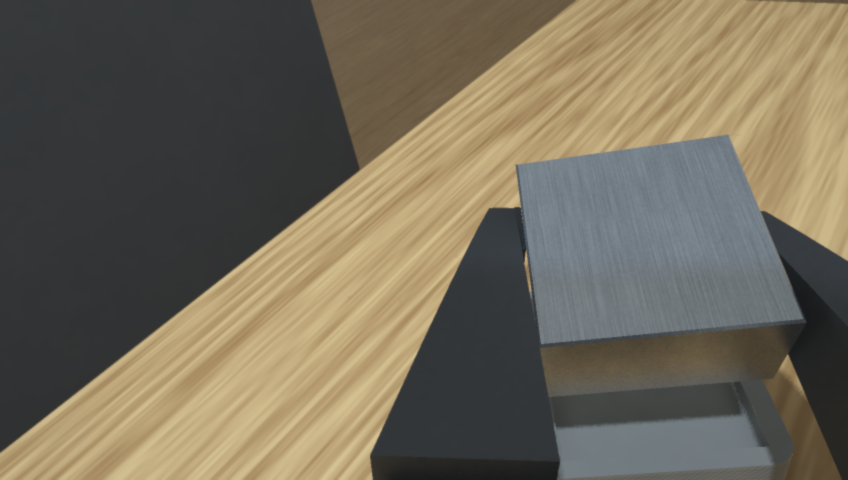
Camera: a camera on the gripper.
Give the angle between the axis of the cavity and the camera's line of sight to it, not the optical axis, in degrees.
39

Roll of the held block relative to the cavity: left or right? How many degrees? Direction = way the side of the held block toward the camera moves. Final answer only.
1° left

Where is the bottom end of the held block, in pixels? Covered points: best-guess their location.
(633, 295)

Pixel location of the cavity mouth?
(639, 374)

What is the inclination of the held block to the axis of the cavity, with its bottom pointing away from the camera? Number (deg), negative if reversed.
16

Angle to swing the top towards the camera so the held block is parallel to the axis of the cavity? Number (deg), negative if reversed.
-16

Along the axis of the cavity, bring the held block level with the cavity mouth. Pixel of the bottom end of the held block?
(631, 379)

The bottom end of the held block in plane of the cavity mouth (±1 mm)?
no

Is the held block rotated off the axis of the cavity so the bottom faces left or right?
left

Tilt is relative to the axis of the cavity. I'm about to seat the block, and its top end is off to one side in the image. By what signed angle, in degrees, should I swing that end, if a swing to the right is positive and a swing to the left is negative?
-3°

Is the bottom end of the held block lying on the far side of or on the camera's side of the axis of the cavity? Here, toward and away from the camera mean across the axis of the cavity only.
camera's side

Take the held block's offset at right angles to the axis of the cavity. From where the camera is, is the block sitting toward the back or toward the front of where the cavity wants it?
front

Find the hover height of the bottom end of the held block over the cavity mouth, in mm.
34

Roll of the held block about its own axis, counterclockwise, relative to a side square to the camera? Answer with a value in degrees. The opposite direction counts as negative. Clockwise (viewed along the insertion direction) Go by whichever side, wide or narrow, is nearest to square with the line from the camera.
17
